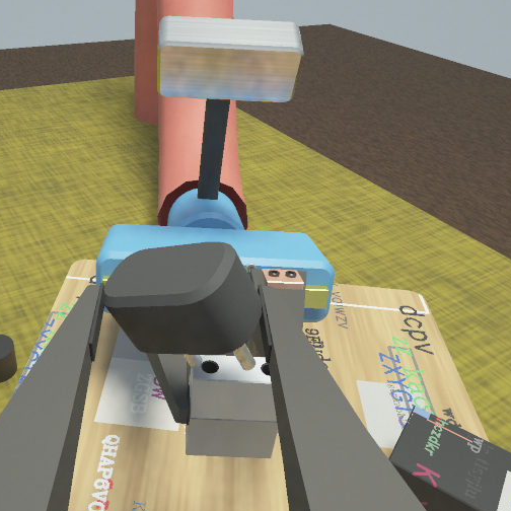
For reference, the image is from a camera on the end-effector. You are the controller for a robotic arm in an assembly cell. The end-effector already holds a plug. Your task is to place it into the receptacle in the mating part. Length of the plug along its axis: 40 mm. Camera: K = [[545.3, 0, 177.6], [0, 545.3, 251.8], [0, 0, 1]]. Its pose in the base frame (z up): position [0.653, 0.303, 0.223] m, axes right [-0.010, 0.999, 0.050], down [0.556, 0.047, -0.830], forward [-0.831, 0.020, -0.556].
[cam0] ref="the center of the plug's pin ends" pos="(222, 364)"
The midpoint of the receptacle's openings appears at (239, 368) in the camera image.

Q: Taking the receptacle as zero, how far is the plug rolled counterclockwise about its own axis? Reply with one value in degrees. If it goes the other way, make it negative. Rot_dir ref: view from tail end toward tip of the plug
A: -26
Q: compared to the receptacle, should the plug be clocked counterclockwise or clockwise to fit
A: counterclockwise
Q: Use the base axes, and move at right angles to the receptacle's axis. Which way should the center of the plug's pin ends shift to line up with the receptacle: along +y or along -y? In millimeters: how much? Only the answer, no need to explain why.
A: +y, 6.3 mm
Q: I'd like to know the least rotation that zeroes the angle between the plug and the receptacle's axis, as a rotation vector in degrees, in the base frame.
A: [-29, 0, 0]
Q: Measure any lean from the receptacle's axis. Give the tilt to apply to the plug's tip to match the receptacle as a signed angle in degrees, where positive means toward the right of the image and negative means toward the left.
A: -29°
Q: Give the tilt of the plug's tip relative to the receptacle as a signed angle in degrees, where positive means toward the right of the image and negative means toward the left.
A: +29°
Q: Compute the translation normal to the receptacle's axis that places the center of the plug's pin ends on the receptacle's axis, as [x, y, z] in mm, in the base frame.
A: [-3.9, 6.3, 0.0]
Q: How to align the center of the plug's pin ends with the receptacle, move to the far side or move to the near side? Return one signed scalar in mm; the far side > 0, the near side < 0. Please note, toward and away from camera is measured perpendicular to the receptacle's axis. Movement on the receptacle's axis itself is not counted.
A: 4.9
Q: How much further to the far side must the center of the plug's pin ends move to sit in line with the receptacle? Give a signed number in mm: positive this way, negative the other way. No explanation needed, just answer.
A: 4.9
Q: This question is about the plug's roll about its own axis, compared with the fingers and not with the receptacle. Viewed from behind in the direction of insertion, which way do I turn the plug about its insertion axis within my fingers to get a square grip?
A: Anticlockwise
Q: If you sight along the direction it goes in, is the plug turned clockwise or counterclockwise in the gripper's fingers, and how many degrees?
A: Clockwise, 26 degrees
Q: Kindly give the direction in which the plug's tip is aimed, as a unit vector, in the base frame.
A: [-0.01, 0.49, -0.87]
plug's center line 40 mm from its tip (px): (162, 269)
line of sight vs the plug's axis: 48°
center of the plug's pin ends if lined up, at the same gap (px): (241, 356)
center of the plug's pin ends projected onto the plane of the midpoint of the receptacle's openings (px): (220, 376)
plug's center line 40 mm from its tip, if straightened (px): (237, 257)
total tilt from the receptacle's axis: 29°
